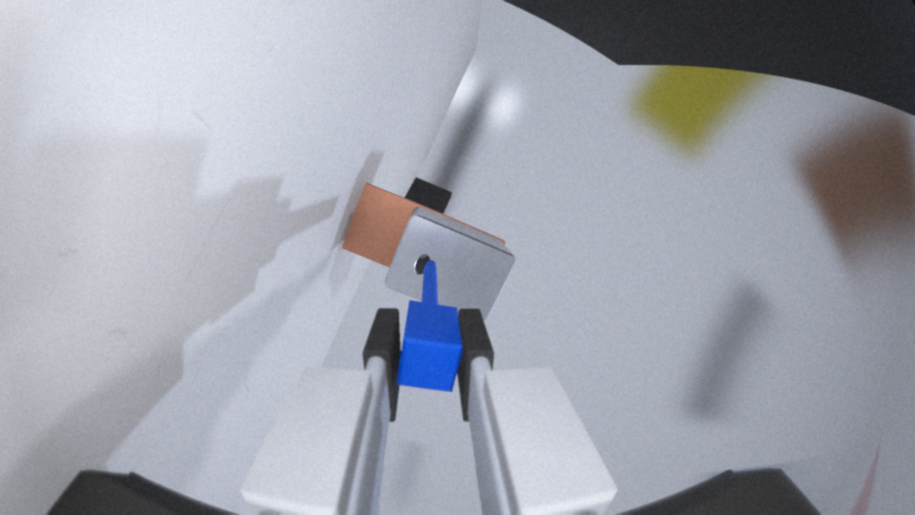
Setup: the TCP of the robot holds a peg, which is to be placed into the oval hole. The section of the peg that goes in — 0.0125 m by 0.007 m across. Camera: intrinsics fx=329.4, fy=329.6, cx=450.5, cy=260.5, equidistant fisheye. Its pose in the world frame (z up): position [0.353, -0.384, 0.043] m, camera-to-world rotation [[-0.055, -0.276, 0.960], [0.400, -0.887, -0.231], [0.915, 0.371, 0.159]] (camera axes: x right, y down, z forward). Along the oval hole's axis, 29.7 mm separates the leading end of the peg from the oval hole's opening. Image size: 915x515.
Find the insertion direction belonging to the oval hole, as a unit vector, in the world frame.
[1.00, 0.00, 0.00]

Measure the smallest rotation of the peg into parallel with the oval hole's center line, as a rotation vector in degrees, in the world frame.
[0, 0, 0]

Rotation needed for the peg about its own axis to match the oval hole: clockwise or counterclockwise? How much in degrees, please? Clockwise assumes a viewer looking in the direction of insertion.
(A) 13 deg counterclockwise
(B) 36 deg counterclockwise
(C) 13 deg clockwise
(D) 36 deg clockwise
C

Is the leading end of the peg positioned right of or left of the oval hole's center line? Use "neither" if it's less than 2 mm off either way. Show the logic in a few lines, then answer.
Leading end at (430, 270), oval hole at (422, 264)
Gap along the axis ≈ 29.7 mm
Pushed straight in, it lands at (430, 256)
Its miss has a component of 7.3 px right
Scale that way ≈ 1.54 px/mm
Offset = 7.3 / 1.54 = 4.7 mm
Final answer: Right

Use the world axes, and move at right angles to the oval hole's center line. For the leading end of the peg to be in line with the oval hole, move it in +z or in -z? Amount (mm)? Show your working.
Move right ≈ -4.7 mm, along [0.00, 0.33, 0.94]
Move away from the camera ≈ 6.1 mm, along [0.00, -0.94, 0.33]
z: -4.7 × 0.94 + 6.1 × 0.33 = -2.4 mm
Final answer: -z, 2.4 mm

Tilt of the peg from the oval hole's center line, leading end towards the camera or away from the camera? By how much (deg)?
0 deg

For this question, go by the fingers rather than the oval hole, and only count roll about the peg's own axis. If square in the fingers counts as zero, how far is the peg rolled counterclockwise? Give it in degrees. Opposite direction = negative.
-10

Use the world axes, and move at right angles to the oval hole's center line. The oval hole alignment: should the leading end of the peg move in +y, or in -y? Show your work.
Move right ≈ -4.7 mm, along [0.00, 0.33, 0.94]
Move away from the camera ≈ 6.1 mm, along [0.00, -0.94, 0.33]
y: -4.7 × 0.33 + 6.1 × -0.94 = -7.3 mm
Final answer: -y

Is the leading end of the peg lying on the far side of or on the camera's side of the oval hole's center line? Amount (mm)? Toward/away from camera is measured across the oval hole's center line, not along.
Camera's side, 6.1 mm

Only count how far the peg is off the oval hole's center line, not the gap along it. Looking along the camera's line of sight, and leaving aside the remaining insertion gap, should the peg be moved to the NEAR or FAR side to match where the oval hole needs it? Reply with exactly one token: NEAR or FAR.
FAR
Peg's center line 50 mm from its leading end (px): (429, 306)
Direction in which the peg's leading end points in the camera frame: [-0.06, -0.28, 0.96]
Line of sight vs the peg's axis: 18 deg
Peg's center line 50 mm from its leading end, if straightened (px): (429, 306)
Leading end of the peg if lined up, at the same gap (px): (421, 279)
